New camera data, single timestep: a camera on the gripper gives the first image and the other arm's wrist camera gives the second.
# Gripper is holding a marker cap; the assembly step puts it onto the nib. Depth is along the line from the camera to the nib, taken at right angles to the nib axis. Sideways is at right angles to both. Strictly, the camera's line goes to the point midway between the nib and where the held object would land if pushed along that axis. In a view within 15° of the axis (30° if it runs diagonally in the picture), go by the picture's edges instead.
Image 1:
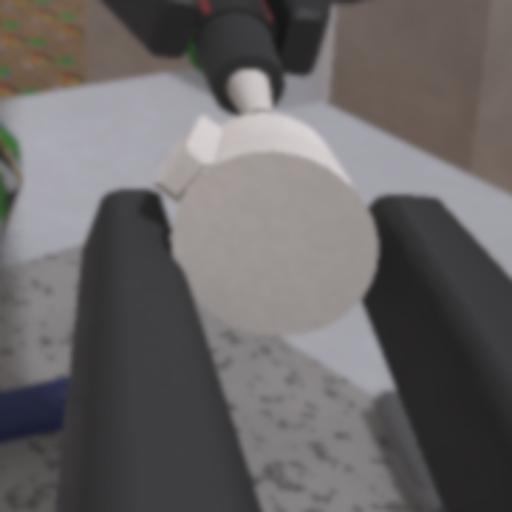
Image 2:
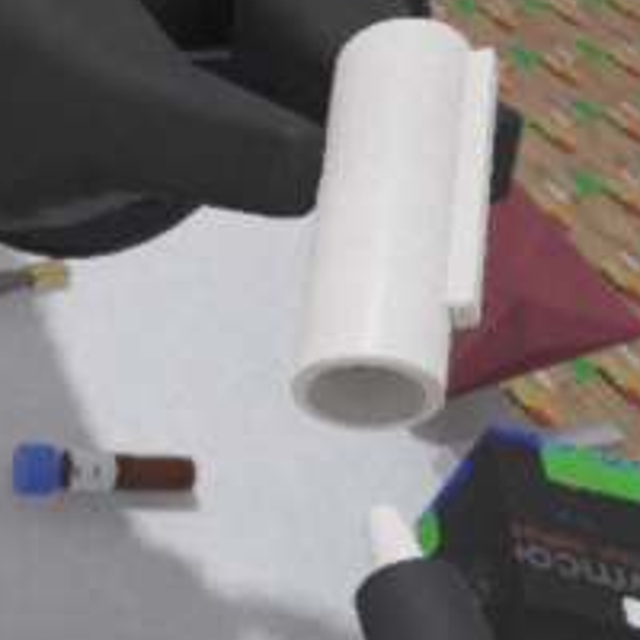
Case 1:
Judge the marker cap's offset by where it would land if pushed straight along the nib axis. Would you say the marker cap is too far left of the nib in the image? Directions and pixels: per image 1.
Yes
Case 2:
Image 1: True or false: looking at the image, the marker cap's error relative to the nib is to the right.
False
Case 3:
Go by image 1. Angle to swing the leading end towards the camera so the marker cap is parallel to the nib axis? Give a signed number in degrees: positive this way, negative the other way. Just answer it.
25.0
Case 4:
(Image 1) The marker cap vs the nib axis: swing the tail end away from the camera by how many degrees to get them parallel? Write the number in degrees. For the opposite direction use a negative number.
25.0
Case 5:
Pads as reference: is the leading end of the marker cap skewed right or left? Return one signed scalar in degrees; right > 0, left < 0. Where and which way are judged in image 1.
23.4
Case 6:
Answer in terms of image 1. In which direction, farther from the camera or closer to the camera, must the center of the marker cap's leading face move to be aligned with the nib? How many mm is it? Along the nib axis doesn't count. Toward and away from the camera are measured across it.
farther, 1.8 mm
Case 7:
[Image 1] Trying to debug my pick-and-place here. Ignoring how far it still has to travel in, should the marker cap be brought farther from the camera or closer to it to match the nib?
Farther
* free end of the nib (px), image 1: [260, 118]
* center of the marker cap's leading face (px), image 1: [264, 176]
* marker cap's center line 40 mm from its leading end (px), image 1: [270, 237]
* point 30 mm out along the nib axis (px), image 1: [312, 257]
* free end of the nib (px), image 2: [381, 518]
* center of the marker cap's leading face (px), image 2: [365, 396]
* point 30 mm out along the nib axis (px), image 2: [307, 317]
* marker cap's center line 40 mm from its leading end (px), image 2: [401, 86]
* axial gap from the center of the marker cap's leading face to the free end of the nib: 16.1 mm
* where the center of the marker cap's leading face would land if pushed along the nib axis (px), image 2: [410, 512]
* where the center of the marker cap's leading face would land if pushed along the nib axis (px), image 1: [240, 110]
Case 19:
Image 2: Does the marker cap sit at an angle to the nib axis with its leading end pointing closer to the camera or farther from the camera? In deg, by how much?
farther, 12.5 degrees
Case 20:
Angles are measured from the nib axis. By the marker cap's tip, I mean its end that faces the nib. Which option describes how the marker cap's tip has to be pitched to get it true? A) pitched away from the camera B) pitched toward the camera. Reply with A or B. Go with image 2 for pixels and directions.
B
